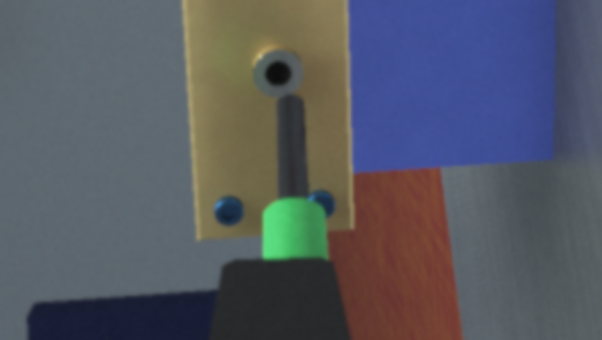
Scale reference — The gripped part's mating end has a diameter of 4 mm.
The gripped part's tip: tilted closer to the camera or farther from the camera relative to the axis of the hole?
closer
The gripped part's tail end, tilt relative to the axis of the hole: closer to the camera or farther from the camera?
farther
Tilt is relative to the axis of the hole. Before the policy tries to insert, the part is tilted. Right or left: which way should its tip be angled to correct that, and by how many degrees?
Left, 6 degrees
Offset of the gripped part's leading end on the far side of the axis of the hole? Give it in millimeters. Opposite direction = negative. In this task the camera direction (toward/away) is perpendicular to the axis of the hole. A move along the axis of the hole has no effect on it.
-1
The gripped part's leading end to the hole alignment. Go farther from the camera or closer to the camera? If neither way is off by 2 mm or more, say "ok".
ok
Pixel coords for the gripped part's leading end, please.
(289, 100)
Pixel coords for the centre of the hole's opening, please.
(278, 73)
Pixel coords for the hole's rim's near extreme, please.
(276, 61)
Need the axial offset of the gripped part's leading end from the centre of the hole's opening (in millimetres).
15 mm
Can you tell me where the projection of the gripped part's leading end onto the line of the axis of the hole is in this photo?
(284, 111)
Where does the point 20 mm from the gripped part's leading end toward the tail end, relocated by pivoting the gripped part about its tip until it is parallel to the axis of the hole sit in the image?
(301, 166)
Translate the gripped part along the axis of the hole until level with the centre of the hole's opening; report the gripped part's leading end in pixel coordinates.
(283, 63)
